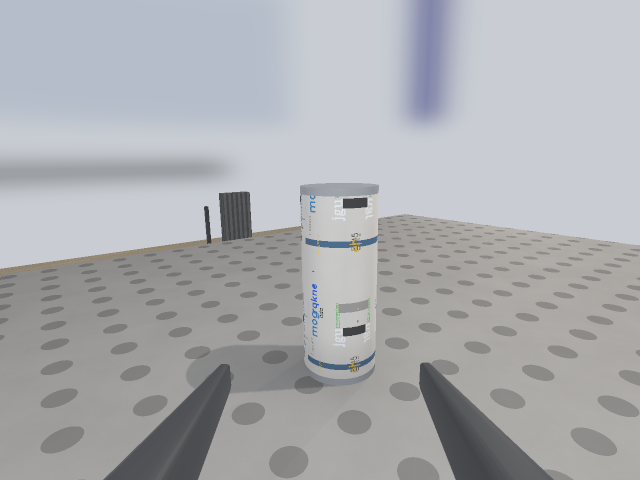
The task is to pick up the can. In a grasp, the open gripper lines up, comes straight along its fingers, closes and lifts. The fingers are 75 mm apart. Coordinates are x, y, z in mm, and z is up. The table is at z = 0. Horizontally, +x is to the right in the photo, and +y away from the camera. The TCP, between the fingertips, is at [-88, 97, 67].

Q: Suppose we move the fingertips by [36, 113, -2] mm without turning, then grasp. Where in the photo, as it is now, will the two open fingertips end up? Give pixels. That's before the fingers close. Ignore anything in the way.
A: [320, 283] and [426, 282]

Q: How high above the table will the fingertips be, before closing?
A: 65 mm

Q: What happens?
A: A finger hits the can on the way in.

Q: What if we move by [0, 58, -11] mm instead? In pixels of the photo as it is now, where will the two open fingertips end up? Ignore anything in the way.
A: [257, 332] and [390, 331]

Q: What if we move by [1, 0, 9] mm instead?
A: [231, 354] and [423, 353]

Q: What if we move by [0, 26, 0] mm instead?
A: [244, 343] and [404, 341]

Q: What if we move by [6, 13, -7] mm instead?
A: [253, 372] and [424, 371]
